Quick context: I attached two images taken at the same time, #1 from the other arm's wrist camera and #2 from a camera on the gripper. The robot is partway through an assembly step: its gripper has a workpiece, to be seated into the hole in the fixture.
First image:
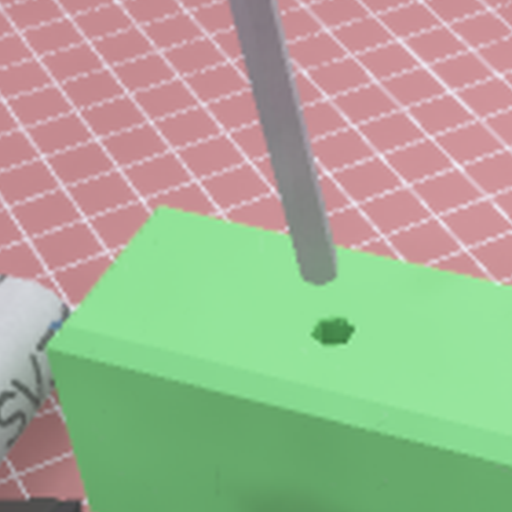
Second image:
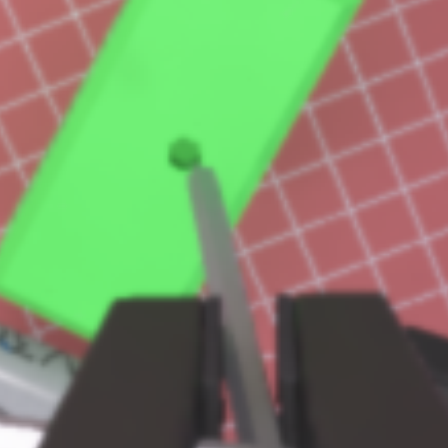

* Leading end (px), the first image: (320, 273)
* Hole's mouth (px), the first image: (332, 330)
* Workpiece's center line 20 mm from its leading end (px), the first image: (281, 115)
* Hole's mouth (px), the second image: (184, 154)
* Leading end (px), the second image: (202, 179)
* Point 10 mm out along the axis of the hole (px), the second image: (182, 176)
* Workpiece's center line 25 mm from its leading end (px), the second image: (220, 262)
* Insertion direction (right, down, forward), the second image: [0.01, -0.30, 0.95]
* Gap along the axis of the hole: 10 mm
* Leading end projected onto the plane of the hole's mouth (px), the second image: (203, 158)
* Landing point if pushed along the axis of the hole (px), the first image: (329, 346)

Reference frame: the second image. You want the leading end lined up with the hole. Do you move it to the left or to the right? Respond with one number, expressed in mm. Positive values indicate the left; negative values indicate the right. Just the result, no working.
2

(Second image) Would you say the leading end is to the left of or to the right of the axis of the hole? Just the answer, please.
Right

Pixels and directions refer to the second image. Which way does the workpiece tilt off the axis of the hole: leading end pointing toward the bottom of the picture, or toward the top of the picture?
Up

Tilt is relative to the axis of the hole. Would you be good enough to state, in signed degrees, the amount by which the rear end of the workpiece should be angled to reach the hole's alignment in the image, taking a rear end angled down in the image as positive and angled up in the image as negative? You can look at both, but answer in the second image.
-5°

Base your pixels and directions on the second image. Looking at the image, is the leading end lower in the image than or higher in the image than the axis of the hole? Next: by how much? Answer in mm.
0 mm

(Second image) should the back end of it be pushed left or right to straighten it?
left

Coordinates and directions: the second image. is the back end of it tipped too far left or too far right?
right

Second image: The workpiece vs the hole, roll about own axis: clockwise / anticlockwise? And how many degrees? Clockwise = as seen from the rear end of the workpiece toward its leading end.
Hard to tell from this view: somewhere between 7° clockwise and 22° anticlockwise. A closer look or another angle would help.
